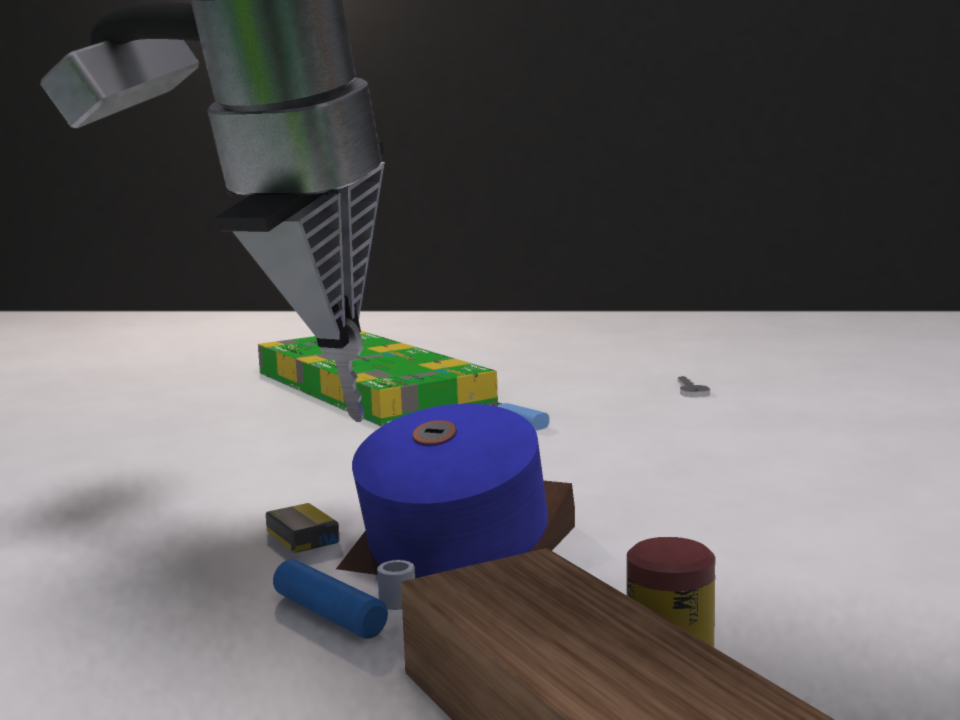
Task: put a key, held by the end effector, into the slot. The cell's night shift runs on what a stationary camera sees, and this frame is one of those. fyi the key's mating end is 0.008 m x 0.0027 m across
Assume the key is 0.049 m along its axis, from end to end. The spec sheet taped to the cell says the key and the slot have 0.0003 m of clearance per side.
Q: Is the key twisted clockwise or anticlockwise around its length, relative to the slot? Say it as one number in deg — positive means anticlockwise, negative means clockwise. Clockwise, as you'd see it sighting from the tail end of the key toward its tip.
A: -2
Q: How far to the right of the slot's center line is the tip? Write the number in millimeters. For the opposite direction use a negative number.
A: -30.4
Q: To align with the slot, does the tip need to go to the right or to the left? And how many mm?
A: 30.4 mm right
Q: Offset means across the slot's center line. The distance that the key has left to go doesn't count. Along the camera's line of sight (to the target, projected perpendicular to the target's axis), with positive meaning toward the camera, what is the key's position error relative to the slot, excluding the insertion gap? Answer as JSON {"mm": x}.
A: {"mm": -12.4}
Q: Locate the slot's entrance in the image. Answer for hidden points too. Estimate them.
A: (434, 431)
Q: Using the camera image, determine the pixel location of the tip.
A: (359, 420)
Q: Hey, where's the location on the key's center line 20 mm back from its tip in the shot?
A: (349, 380)
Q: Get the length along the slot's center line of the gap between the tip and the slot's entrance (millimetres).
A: 5.5
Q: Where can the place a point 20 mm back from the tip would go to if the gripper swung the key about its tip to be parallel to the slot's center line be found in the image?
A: (351, 379)
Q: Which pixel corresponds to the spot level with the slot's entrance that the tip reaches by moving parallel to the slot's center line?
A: (362, 431)
